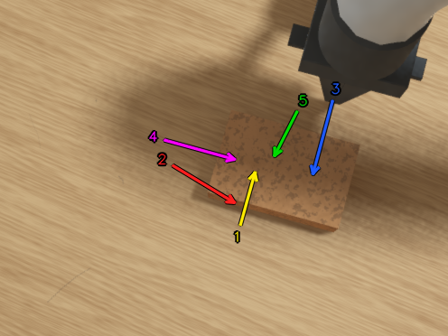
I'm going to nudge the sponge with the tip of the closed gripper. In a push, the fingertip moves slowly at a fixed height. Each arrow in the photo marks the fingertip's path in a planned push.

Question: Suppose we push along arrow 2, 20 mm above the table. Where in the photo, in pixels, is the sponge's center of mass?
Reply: (282, 171)

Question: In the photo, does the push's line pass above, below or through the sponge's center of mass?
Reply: Below it

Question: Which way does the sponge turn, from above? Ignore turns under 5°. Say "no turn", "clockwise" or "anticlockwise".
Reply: anticlockwise
